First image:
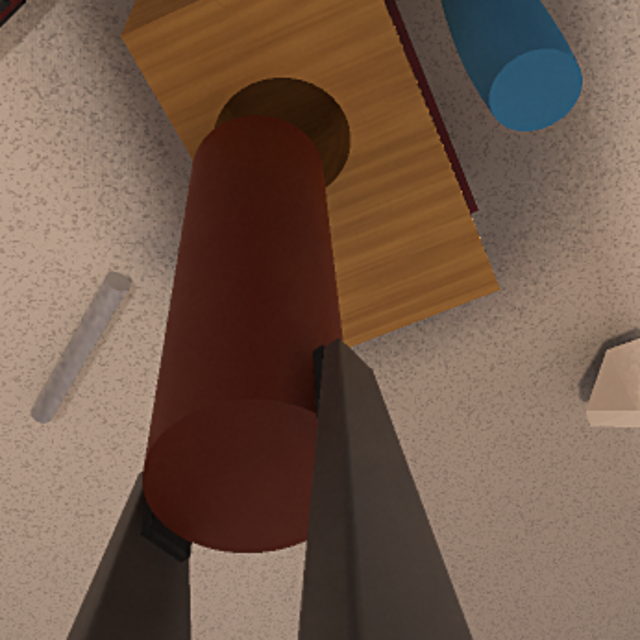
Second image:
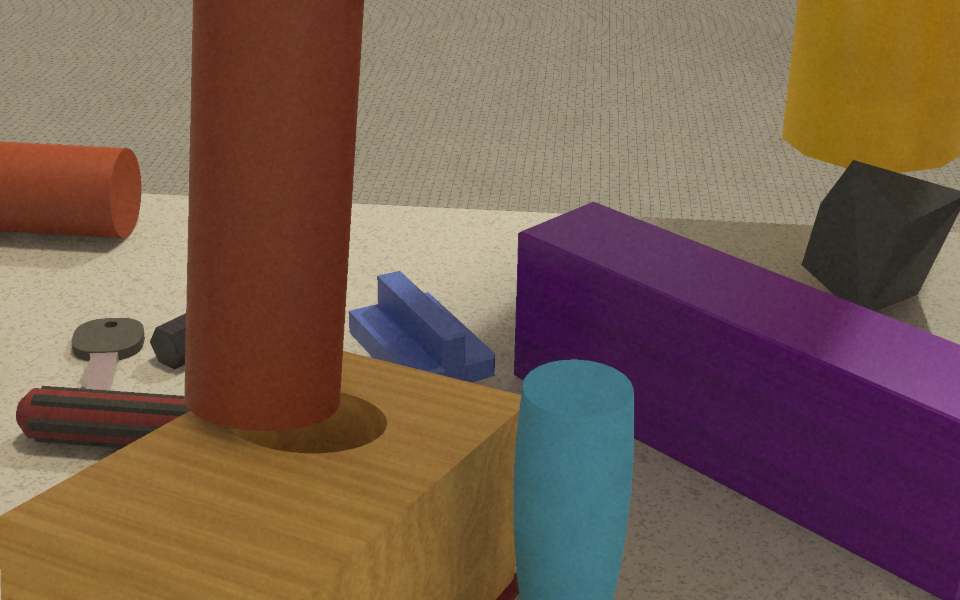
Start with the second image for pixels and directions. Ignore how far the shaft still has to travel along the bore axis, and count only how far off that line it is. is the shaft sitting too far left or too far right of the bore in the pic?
too far left

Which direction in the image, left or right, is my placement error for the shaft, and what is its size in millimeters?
Left, 9.2 mm

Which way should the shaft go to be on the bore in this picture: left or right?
right
